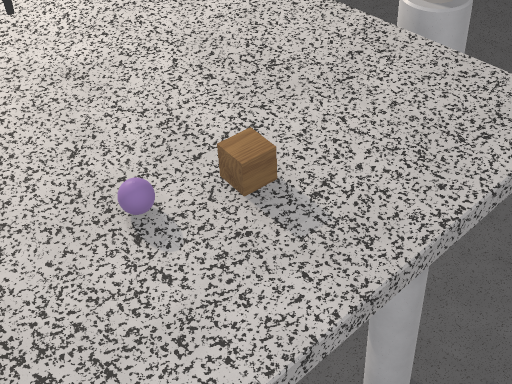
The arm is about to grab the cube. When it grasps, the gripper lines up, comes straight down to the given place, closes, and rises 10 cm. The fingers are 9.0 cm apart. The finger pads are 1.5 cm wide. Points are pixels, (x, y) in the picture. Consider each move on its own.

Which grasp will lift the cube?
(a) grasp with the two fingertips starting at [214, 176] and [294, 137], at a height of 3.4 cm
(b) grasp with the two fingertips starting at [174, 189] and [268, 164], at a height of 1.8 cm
(a)

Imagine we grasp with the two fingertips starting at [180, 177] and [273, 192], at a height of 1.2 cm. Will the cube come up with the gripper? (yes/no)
no

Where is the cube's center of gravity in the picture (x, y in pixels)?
[247, 161]

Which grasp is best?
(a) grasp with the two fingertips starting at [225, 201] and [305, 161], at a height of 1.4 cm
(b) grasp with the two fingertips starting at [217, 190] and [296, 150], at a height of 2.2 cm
(b)

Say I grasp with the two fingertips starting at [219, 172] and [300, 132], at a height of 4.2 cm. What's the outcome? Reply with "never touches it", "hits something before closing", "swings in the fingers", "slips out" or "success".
never touches it

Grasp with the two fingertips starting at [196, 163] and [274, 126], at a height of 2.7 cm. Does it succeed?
Yes.

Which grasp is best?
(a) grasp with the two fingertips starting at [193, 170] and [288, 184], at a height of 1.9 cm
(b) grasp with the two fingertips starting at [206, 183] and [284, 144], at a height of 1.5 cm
(b)

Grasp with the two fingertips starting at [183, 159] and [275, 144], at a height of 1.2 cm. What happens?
It slips out as the fingers close.
